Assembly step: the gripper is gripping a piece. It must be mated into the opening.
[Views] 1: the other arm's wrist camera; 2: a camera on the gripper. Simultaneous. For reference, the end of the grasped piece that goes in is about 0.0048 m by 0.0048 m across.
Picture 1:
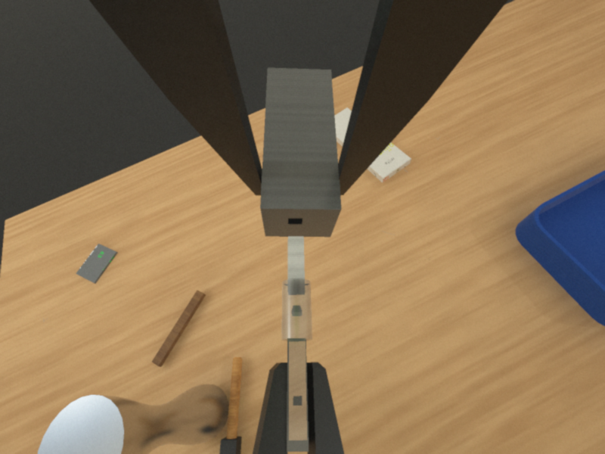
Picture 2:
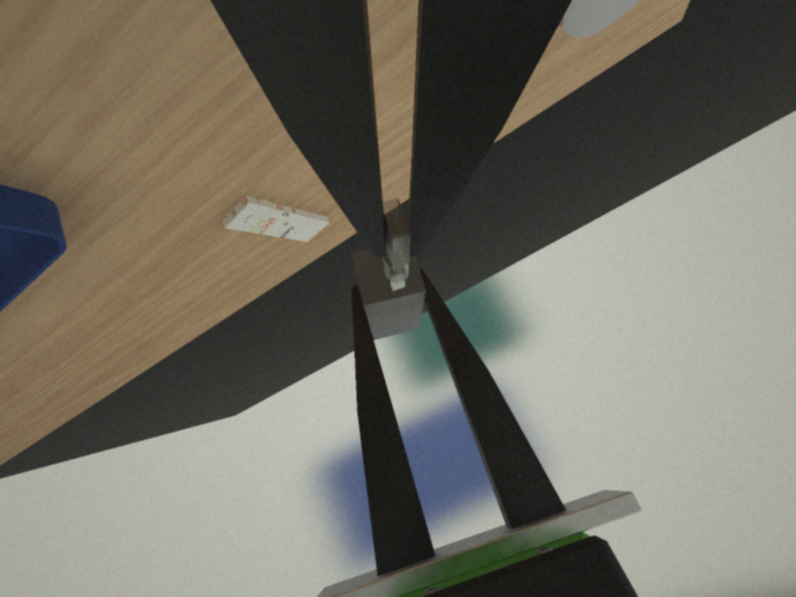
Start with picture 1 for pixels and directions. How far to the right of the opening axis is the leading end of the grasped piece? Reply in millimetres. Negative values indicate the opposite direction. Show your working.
Leading end at (295,239), opening at (295,221)
Gap along the axis ≈ 9.4 mm
Pushed straight in, it lands at (295,212)
Its miss has a component of 0.7 px right
Scale that way ≈ 2.97 px/mm
Offset = 0.7 / 2.97 = 0.2 mm
So: 0.2
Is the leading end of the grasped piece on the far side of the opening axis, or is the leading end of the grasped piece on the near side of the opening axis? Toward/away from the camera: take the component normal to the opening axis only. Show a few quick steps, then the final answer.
Picture 1: leading end at (295,239), opening at (295,221)
Picture 2: leading end at (396,283), opening at (392,276)
Let g be the gap along the axis, d the offset away from picture 1's camera, and s the offset to the right in picture 1
s ≈ 0.2 mm
In picture 1 it looks 5.6 mm out along the axis: 0.91 g + 0.41 d = 5.6
In picture 2 it looks -2.9 mm out along the axis: 0.38 g + 0.9 d - 0.21 s = -2.9
Solving: g = 9.4 mm, d = -7.1 mm
So: Near side
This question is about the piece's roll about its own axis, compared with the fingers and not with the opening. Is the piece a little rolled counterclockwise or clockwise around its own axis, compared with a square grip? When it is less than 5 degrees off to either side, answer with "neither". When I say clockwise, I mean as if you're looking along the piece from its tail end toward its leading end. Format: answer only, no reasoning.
Counterclockwise
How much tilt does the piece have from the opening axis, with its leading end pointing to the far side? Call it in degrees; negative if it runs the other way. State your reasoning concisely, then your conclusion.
If it were straight, the piece would be seen about 69° from end-on
It's seen about 67° from end-on
Its tail end leans 69 - 67 = 2° to the near side, so its leading end points to the far side
So: 2
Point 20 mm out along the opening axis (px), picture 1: (295,278)
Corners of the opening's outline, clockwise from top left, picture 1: (288,218), (302,218), (302,224), (287,224)
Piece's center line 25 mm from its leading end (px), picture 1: (296,323)
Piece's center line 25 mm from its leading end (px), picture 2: (396,258)
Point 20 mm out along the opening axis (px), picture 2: (391,255)
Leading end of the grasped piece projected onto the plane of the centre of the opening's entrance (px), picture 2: (397,291)
